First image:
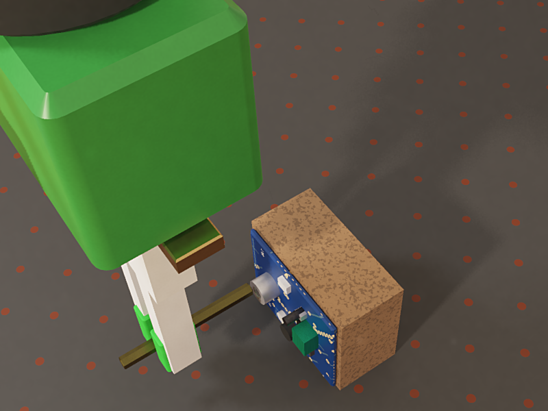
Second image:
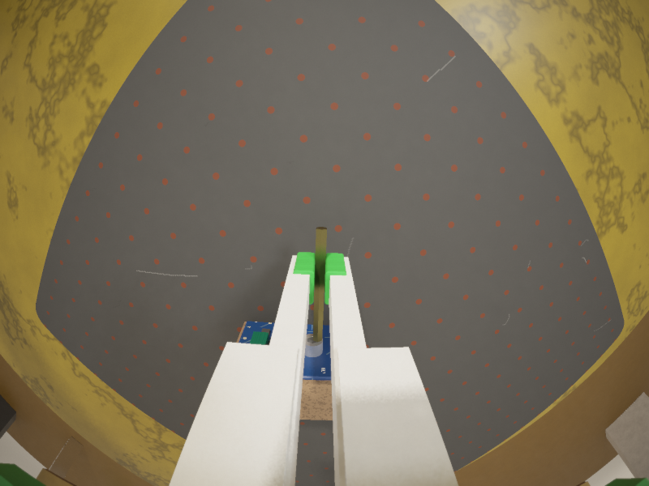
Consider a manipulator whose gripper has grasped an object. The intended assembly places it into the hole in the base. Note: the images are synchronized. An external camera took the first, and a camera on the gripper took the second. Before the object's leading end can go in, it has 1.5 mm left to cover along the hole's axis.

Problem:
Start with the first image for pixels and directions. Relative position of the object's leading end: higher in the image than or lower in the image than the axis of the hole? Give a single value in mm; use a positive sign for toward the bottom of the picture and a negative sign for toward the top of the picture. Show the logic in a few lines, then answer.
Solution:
Tip at (250, 288), hole at (257, 293)
Gap along the axis ≈ 1.5 mm
Pushed straight in, it lands at (253, 286)
Its miss has a component of 7.6 px toward the top of the picture
Scale that way ≈ 2.48 px/mm
Offset = 7.6 / 2.48 = 3.1 mm
Answer: -3.1
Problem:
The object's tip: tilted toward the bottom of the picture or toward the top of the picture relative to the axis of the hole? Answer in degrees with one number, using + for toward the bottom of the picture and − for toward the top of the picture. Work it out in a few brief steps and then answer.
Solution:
Tip at (250, 288)
50 mm back along its center line: (141, 352)
If it were straight, that would be at (141, 352)
The difference has a component of 0.7 px toward the top of the picture
At about 2.6 px/mm, that's 0.7 / 2.6 = 0.3 mm
Its rear end leans asin(0.3 / 50) = 0° that way
Answer: 0
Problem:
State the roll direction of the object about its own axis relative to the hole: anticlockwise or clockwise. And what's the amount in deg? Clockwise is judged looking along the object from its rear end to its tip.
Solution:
Unclear from this view: probably between 4° clockwise and 27° anticlockwise. I'd look again from closer, or from another side.
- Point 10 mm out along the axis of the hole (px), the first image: (236, 305)
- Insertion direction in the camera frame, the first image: [0.83, -0.47, 0.31]
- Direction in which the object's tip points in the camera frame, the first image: [0.83, -0.46, 0.31]
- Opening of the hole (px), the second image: (312, 339)
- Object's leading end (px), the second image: (317, 339)
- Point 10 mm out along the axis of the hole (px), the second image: (312, 323)
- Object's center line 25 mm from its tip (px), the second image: (319, 297)
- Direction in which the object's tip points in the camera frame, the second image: [-0.04, 0.95, 0.32]
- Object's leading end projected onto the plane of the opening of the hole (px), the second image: (317, 341)
